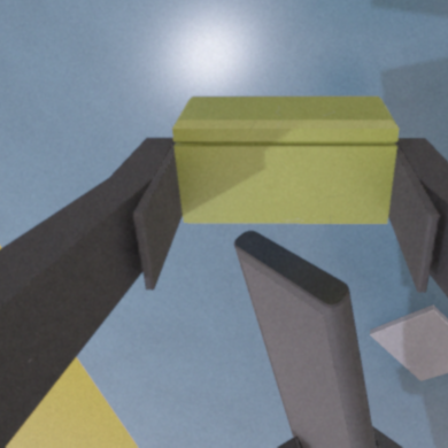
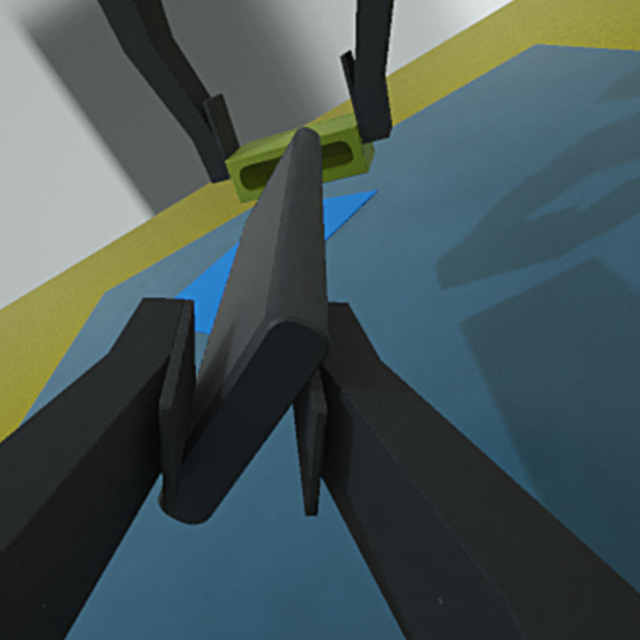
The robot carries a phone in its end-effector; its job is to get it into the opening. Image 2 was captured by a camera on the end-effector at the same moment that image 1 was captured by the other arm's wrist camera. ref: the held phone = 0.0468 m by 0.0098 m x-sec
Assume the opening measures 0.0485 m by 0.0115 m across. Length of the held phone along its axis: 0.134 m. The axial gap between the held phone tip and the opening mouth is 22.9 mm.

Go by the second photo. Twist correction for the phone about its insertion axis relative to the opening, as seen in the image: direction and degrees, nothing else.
clockwise 43.8°
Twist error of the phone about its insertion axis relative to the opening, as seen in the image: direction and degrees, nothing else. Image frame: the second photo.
counterclockwise 43.8°
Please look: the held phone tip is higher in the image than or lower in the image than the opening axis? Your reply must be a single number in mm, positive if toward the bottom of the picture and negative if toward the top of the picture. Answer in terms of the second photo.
0
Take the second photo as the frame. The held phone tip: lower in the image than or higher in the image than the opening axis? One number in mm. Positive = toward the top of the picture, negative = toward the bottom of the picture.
0
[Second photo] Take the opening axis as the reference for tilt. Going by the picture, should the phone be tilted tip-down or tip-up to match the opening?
tip-up
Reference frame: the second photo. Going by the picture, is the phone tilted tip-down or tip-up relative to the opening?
tip-down
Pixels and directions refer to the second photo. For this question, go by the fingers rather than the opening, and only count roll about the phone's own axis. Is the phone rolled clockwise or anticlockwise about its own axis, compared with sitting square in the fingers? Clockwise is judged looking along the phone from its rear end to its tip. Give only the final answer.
clockwise
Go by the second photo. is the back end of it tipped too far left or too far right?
right
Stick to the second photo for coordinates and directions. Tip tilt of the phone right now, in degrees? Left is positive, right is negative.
+10.1°
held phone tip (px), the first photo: (285, 262)
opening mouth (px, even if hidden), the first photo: (284, 202)
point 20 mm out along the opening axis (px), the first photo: (284, 254)
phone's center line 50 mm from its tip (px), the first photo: (310, 363)
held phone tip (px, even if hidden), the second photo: (281, 184)
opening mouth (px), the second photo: (294, 167)
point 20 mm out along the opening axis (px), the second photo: (282, 183)
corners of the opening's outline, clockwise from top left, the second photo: (236, 168), (348, 138), (356, 165), (245, 193)
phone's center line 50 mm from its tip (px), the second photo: (271, 234)
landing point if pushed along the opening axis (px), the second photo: (294, 166)
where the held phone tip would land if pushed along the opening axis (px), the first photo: (285, 203)
